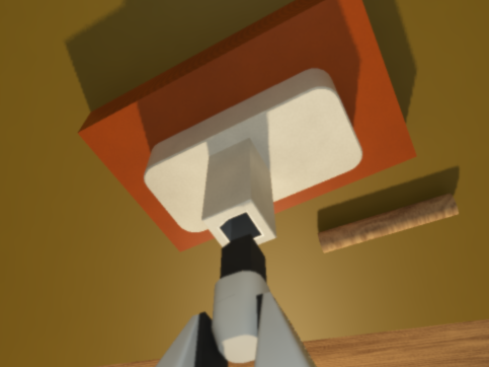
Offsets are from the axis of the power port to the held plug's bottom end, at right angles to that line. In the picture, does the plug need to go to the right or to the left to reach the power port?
It needs to go to the left.
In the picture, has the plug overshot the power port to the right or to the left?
It has overshot to the right.
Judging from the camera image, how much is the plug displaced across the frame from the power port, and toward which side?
1.1 mm toward the right
